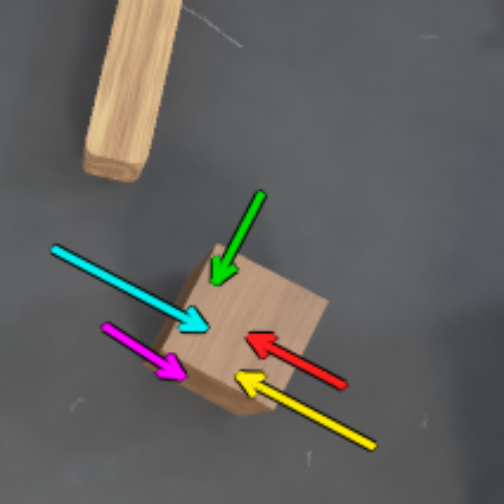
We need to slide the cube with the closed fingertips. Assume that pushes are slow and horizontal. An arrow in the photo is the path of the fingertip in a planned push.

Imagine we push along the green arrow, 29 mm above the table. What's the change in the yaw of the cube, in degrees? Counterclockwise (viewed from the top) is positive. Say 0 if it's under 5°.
27
